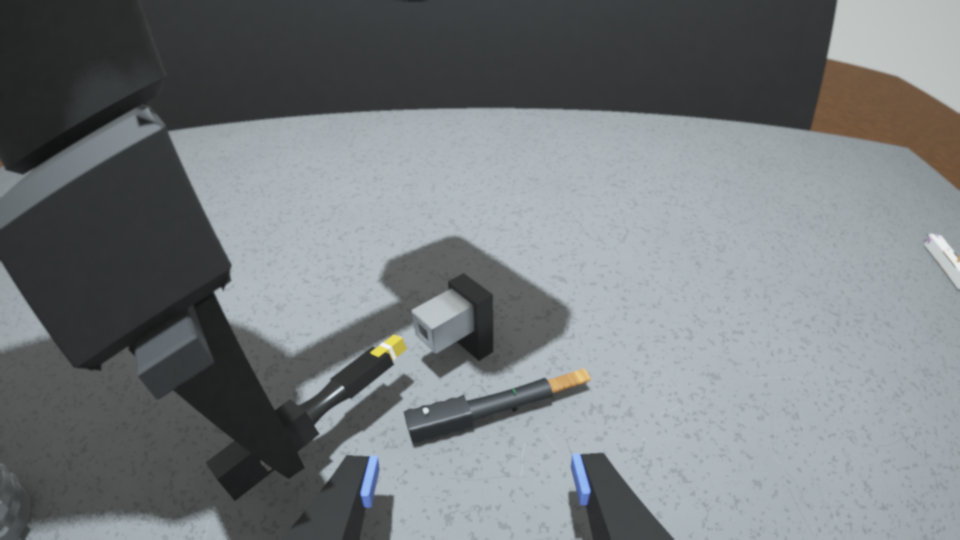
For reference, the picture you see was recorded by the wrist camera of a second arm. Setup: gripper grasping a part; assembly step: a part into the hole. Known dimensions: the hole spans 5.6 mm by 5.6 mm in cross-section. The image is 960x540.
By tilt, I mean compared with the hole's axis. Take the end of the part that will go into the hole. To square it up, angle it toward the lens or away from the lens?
Toward the lens

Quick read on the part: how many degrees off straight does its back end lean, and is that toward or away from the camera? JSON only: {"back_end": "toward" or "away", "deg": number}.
{"back_end": "toward", "deg": 6}

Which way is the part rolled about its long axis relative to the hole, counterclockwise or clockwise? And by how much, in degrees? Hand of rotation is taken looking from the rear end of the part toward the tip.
Unclear from this view: probably between 13° counterclockwise and 46° counterclockwise. A closer look or another angle would help.

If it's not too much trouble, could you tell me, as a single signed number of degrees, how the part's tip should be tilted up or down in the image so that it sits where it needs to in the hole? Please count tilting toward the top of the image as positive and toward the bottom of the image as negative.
-8°

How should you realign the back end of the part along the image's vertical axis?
Tilt it up

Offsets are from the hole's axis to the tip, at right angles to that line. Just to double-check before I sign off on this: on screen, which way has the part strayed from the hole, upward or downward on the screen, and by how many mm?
Upward, 1.0 mm

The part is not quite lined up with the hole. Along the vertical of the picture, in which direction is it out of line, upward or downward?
Upward

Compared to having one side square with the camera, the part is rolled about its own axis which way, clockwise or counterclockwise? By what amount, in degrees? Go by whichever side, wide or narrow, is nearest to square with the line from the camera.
Unclear from this view: somewhere between 40° clockwise and 7° clockwise. I'd look again from closer, or from another side.

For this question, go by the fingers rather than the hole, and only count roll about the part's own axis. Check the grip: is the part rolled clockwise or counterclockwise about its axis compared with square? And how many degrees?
Unclear from this view: probably between 18° clockwise and 15° counterclockwise. A closer look or another angle would help.

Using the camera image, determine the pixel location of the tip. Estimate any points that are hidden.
[400, 341]

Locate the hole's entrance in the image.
[422, 332]

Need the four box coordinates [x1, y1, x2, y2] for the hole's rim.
[417, 322, 428, 342]

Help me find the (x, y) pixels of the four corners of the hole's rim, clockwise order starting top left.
[417, 322], [426, 331], [428, 342], [419, 333]

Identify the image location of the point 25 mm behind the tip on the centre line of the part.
[345, 384]

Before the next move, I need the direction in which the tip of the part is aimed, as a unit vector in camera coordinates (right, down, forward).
[0.64, -0.49, 0.59]

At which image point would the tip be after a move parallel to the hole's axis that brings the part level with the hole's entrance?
[420, 330]

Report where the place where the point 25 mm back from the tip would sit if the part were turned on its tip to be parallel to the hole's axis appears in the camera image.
[338, 376]
